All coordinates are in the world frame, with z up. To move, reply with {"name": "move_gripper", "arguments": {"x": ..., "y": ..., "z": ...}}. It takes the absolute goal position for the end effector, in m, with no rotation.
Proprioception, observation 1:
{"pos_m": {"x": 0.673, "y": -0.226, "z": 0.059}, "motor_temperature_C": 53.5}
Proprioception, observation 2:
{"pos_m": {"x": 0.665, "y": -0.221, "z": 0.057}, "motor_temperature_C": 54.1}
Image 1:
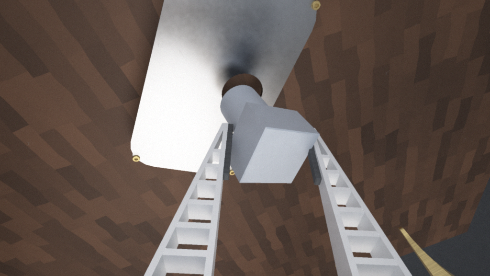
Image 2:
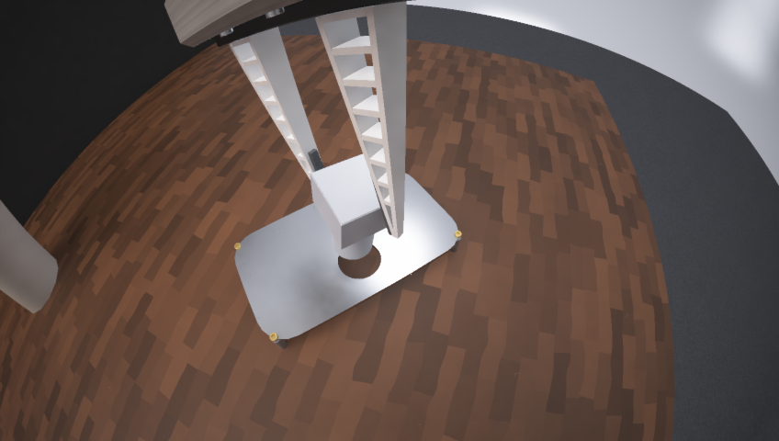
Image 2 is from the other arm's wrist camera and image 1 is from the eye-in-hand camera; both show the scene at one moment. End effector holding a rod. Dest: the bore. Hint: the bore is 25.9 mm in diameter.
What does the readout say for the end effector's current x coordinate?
0.665
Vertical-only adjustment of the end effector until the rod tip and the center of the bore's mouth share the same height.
{"name": "move_gripper", "arguments": {"x": 0.665, "y": -0.221, "z": 0.043}}
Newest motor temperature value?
54.1 C
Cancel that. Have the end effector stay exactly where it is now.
{"name": "move_gripper", "arguments": {"x": 0.665, "y": -0.221, "z": 0.057}}
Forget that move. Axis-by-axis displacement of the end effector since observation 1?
{"x": -0.008, "y": 0.005, "z": -0.002}
